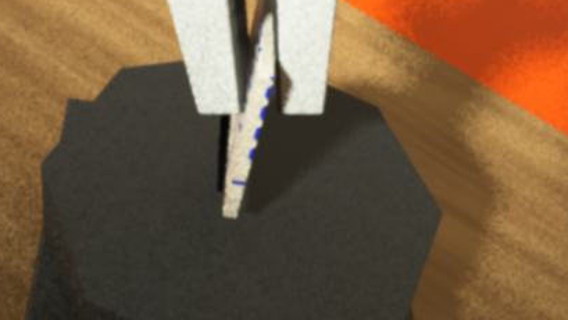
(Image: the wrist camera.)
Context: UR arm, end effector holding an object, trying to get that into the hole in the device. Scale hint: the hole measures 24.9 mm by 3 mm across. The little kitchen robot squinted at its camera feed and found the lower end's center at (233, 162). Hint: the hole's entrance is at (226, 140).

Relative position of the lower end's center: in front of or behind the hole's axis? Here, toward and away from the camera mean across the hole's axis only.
In front
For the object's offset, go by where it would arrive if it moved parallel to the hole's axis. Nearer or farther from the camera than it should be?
nearer
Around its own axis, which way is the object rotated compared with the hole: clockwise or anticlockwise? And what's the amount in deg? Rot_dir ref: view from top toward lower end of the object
Clockwise, 2°
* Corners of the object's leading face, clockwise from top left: (231, 111), (242, 113), (235, 218), (222, 216)
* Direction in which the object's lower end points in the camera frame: [-0.24, 0.58, 0.78]
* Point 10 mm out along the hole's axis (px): (235, 102)
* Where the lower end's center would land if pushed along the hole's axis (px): (228, 182)
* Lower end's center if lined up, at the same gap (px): (231, 119)
